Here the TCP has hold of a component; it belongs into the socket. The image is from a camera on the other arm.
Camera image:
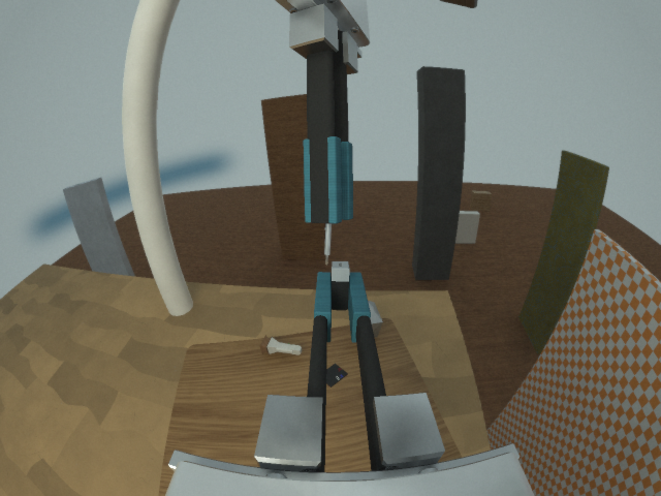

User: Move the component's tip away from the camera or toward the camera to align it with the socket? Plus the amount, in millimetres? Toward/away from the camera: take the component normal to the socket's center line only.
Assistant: toward, 1 mm

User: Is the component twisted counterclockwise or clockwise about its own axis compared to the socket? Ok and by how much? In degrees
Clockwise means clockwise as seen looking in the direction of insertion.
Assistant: Can't tell exactly from this view: somewhere between 4.0° clockwise and 40.0° counterclockwise. I'd look again from closer, or from another side.

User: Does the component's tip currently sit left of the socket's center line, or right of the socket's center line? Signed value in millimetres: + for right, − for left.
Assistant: -7

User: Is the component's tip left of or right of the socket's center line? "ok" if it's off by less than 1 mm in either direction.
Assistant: left

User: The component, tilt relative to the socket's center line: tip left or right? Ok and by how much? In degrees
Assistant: left, 2.4°

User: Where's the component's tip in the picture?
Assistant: [326, 263]

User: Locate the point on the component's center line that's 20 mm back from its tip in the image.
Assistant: [328, 226]

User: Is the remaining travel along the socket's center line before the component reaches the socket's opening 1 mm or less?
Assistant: yes

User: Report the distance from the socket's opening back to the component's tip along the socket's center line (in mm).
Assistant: 0 mm

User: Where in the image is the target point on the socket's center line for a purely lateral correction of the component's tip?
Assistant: [340, 264]

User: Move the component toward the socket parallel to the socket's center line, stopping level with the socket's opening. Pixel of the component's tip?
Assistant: [326, 264]

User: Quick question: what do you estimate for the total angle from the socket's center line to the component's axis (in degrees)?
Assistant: 2.4°
